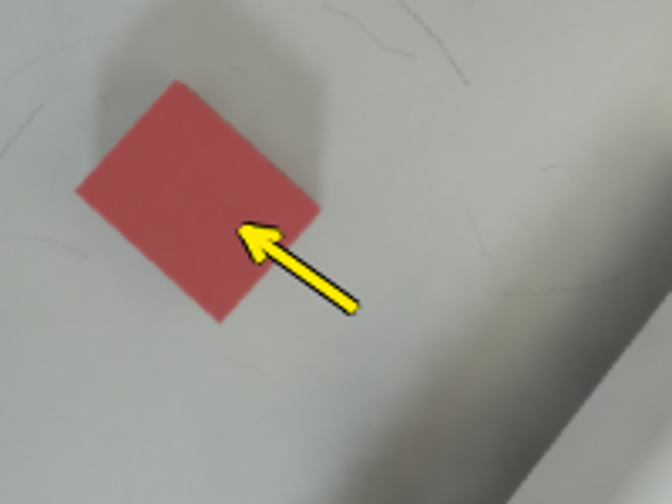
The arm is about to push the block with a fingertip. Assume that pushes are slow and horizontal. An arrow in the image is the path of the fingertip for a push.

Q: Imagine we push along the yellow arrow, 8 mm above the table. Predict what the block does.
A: It slides along with almost no turn.
